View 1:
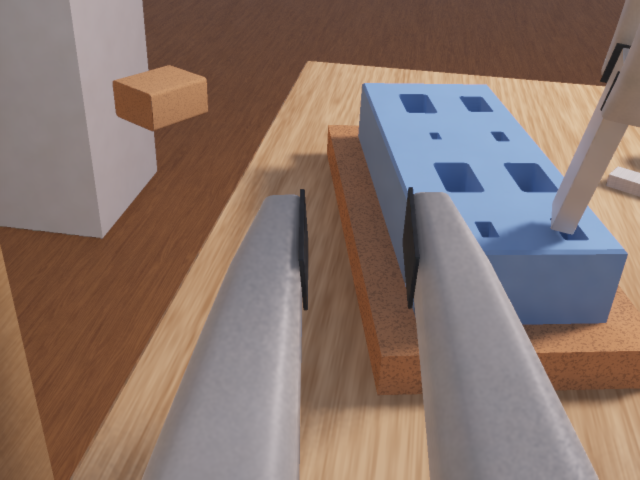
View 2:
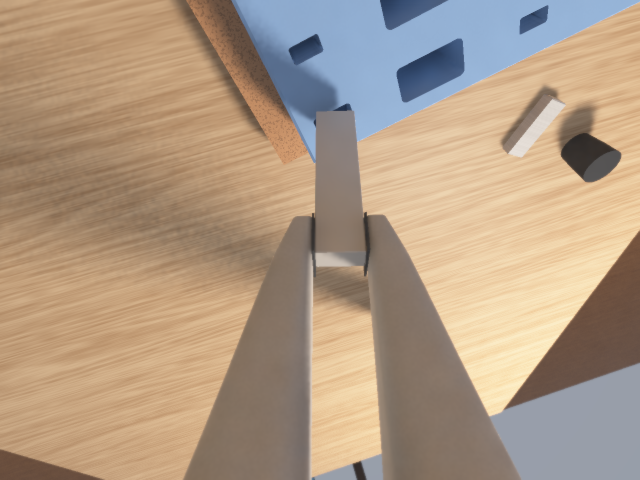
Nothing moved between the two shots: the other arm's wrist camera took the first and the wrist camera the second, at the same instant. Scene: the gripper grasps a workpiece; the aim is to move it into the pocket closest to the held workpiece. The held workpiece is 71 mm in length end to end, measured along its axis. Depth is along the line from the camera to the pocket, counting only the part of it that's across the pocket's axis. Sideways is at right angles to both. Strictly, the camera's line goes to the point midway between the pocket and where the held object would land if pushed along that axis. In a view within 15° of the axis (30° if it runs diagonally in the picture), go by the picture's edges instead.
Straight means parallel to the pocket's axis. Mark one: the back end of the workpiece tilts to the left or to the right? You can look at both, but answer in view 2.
left
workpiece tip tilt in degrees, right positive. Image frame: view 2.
17
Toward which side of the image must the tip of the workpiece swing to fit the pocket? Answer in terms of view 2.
Left
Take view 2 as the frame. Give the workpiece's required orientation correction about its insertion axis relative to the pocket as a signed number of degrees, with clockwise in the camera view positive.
-19°
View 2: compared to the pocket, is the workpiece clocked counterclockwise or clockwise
clockwise
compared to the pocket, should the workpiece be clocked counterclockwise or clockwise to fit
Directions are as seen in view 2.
counterclockwise
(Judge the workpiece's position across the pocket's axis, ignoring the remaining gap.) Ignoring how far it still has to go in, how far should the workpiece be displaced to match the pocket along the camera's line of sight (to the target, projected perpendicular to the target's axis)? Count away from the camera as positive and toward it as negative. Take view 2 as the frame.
+4 mm
